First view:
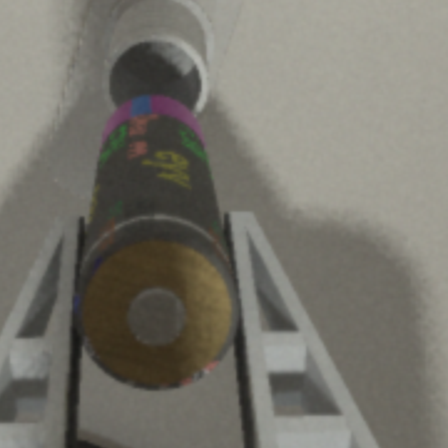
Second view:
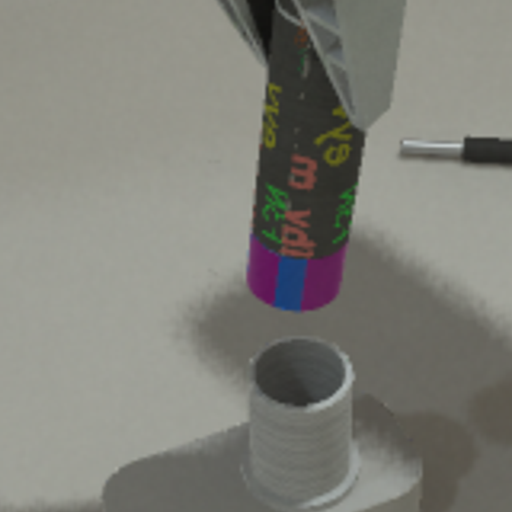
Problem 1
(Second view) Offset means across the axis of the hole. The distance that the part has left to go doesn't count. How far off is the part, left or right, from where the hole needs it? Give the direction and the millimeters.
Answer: 1.1 mm left
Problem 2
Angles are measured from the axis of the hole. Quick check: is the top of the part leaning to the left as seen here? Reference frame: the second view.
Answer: No.
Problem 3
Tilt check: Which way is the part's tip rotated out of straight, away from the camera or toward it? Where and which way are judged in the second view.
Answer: The tip is rotated 3° toward the camera.
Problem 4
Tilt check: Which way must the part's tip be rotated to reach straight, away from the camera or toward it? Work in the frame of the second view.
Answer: The tip must be rotated 3° away from the camera.
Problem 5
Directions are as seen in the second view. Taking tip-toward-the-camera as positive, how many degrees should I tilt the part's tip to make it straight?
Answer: -3 degrees
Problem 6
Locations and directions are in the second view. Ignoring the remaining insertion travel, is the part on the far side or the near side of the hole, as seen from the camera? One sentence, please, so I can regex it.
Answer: It is on the near side.
